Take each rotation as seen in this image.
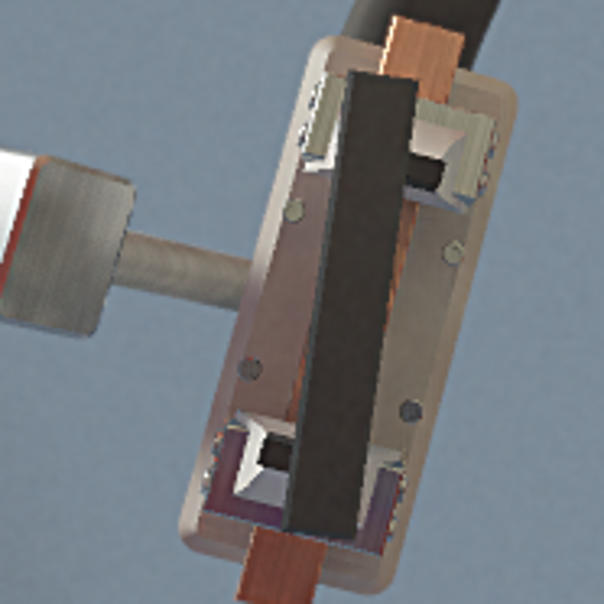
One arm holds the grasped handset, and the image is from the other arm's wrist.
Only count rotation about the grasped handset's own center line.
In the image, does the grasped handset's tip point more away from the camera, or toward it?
Toward
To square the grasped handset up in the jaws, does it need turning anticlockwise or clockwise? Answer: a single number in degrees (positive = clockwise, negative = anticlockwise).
+7
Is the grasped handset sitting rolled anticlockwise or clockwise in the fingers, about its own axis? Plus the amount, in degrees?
Anticlockwise, 7°
